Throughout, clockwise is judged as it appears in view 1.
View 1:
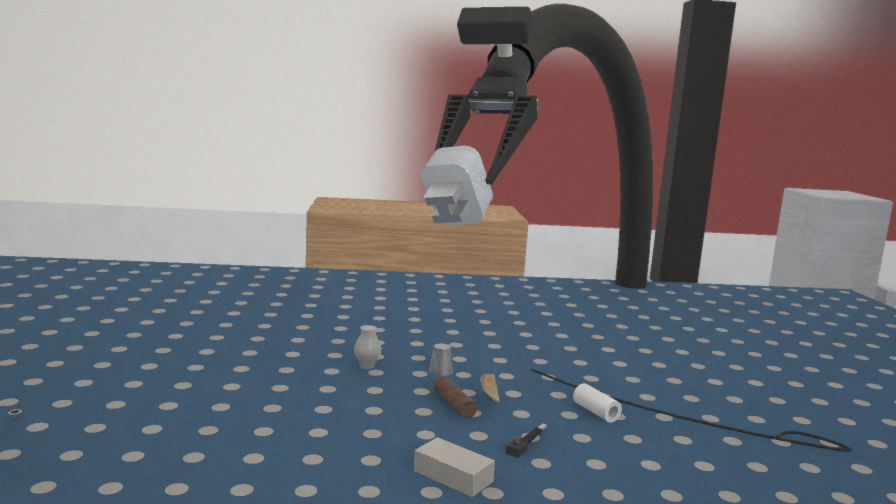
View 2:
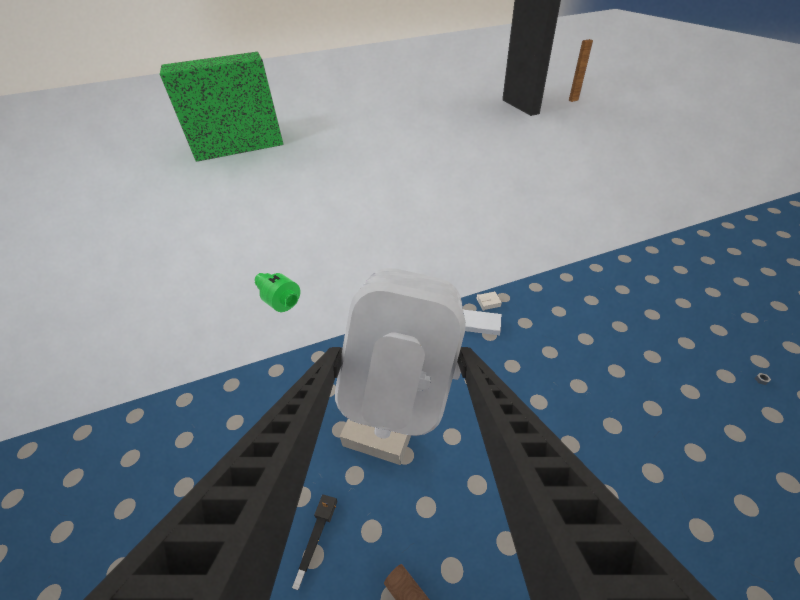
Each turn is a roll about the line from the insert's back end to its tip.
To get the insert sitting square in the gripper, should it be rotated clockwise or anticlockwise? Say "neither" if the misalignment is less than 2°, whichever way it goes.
Clockwise

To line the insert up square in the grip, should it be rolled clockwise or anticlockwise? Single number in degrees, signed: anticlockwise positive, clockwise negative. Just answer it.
-12

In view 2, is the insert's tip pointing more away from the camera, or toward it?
Away
